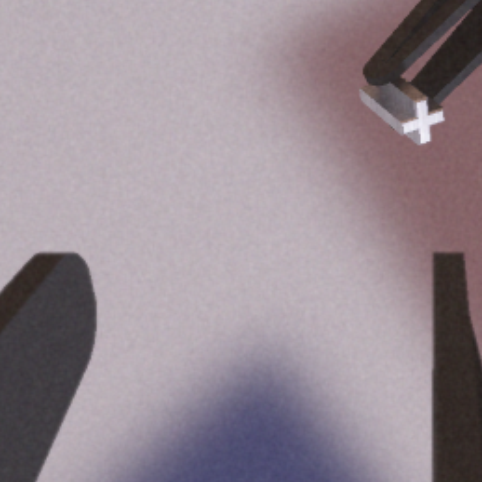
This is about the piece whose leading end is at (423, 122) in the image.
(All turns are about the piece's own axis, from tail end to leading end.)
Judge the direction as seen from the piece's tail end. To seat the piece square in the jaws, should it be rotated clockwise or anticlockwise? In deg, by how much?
18 degrees clockwise
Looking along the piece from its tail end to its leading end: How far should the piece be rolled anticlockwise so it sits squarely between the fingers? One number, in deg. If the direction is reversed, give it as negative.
-18
